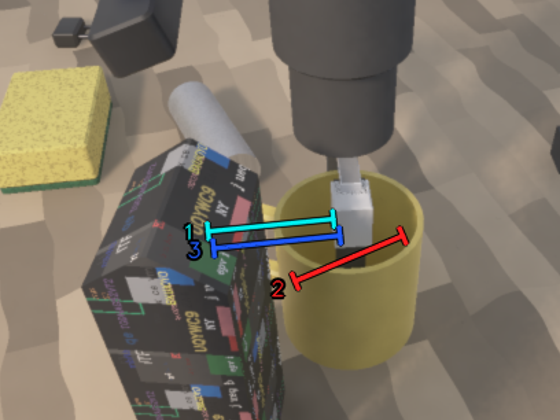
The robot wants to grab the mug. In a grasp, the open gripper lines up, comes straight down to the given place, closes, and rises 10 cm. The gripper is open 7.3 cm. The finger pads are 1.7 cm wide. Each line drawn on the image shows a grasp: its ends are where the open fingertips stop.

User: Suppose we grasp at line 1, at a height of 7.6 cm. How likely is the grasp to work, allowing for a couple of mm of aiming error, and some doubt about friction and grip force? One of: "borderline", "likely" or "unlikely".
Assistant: likely
